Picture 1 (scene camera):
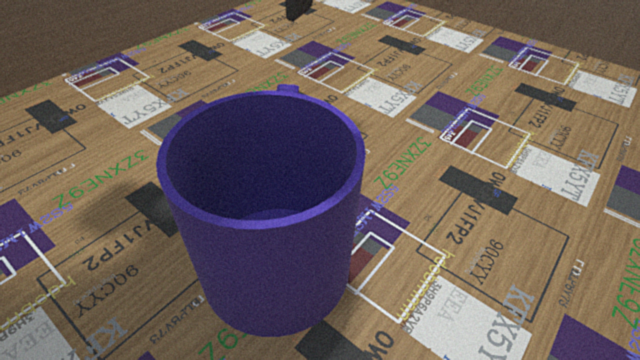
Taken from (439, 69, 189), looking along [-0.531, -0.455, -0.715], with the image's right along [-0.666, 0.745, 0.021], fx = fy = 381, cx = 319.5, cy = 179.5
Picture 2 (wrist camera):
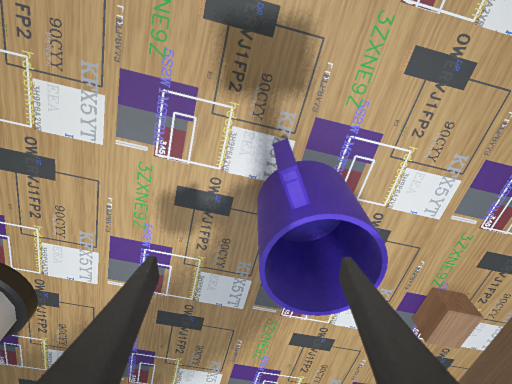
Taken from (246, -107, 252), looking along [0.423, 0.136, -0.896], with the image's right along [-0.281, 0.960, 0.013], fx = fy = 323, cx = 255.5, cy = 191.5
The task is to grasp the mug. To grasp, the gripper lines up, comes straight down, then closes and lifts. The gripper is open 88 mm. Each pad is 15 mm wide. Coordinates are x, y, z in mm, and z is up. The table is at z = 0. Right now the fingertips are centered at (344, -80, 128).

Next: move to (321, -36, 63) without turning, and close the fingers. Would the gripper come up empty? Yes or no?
No

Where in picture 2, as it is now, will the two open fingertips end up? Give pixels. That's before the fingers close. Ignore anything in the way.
(257, 188) and (392, 189)
